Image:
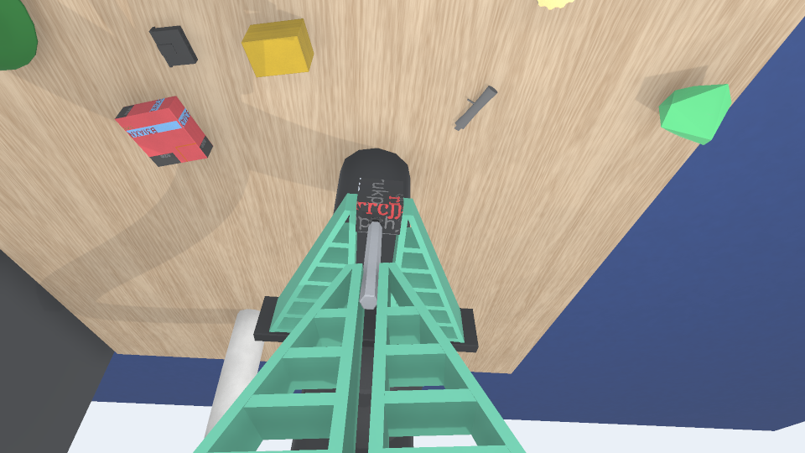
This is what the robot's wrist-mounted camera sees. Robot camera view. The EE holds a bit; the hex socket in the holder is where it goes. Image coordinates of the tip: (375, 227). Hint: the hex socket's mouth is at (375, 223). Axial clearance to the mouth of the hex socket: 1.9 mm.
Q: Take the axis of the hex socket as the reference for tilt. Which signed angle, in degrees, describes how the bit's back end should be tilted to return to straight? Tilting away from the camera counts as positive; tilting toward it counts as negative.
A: +17.2°
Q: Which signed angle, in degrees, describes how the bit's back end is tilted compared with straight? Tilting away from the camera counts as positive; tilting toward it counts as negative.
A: -17.2°
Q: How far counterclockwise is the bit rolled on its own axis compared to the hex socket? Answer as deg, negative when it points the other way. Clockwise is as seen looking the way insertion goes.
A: -0.4
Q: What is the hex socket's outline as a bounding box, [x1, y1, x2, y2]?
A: [368, 218, 382, 228]
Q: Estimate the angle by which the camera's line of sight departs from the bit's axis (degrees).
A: 23.3
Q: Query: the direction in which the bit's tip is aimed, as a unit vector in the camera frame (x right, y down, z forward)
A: [-0.03, -0.39, 0.92]
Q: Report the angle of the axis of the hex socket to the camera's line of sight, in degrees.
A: 40.0
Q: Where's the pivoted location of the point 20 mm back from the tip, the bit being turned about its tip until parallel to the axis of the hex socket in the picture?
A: (372, 271)
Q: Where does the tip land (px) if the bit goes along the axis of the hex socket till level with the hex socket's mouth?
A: (375, 223)
